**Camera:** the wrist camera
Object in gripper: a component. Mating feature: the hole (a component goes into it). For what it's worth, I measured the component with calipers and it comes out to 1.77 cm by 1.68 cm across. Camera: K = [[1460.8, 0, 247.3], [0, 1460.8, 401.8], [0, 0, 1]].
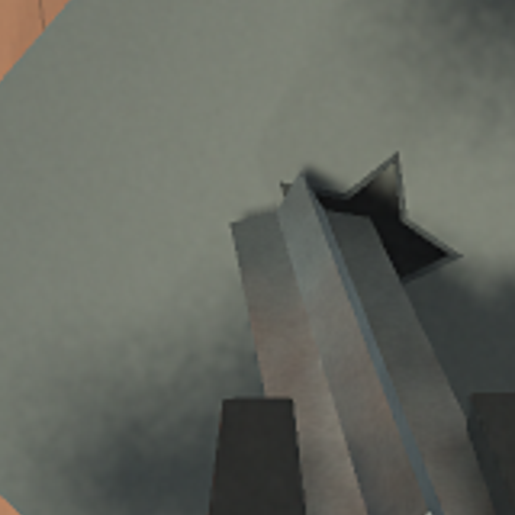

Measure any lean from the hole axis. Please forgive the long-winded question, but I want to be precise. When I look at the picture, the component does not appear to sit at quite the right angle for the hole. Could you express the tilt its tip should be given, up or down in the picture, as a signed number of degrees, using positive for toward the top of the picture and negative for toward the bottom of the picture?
-14°

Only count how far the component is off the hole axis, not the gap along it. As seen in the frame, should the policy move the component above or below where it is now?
Below

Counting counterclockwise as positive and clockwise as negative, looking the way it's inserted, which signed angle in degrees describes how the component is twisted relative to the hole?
21°

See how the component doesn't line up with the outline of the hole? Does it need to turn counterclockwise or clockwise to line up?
clockwise

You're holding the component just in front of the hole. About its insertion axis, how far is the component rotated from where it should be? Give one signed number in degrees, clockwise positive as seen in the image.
-21°

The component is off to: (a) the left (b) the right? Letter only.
a

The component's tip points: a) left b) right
a
